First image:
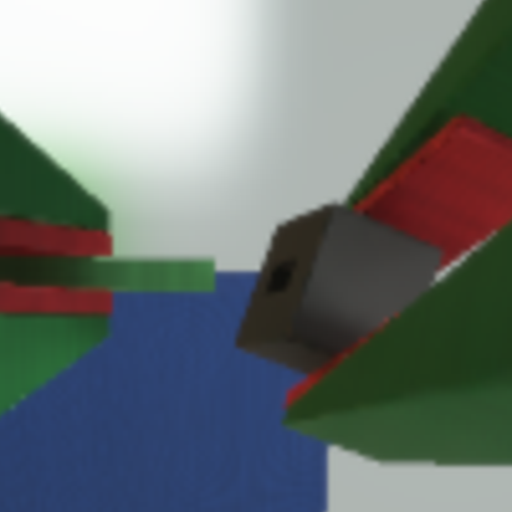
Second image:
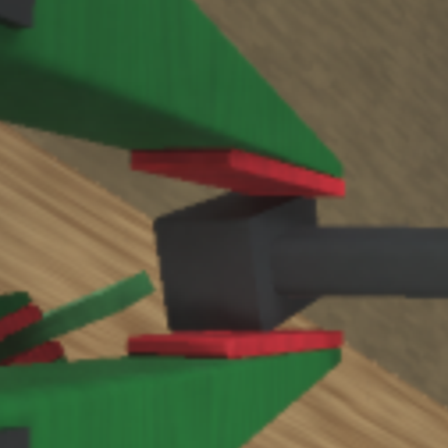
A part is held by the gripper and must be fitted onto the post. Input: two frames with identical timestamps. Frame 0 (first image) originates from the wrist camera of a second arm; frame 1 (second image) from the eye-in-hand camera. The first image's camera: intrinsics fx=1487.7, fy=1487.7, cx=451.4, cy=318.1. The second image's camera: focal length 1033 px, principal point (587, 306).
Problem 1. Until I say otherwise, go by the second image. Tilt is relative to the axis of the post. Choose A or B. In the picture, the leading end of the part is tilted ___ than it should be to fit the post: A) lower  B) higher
B
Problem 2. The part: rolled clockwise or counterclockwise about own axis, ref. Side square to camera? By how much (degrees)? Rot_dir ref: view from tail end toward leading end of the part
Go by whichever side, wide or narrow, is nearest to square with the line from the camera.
Counterclockwise, 14°
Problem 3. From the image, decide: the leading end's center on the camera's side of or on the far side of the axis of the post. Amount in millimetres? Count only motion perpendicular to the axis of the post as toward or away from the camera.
Far side, 3.3 mm
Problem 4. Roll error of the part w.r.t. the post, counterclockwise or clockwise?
Clockwise
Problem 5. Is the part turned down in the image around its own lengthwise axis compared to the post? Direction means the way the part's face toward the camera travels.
No
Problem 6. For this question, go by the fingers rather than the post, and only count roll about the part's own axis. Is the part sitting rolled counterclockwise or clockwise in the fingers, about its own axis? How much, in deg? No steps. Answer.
Counterclockwise, 16°
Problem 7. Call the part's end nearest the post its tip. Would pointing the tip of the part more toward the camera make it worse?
Yes
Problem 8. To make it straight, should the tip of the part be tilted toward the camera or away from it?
The tip should be tilted 3° away from the camera.
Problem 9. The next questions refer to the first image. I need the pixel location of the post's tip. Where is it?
(205, 276)
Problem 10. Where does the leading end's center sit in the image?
(280, 276)
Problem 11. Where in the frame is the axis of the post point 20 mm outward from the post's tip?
(407, 278)
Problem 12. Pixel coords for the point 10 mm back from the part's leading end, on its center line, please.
(371, 314)
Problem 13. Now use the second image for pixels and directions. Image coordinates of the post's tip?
(134, 290)
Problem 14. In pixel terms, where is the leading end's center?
(199, 259)
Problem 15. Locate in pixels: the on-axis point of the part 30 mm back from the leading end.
(432, 261)
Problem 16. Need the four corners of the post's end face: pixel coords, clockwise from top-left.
(110, 289), (144, 270), (156, 290), (122, 310)
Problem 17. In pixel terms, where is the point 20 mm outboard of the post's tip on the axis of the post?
(266, 234)
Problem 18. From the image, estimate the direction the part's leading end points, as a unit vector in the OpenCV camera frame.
[-0.99, -0.02, 0.16]
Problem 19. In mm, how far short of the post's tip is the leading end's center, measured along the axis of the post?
8.1 mm
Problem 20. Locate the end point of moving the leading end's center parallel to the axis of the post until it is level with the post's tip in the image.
(148, 280)
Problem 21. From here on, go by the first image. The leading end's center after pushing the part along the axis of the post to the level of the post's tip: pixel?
(198, 276)
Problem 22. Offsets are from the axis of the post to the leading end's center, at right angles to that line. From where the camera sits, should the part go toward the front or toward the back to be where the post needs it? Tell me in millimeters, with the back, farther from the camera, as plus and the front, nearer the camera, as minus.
-3.3 mm
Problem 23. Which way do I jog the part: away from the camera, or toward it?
toward
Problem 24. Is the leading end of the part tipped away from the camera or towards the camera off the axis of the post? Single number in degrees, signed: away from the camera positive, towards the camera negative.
0
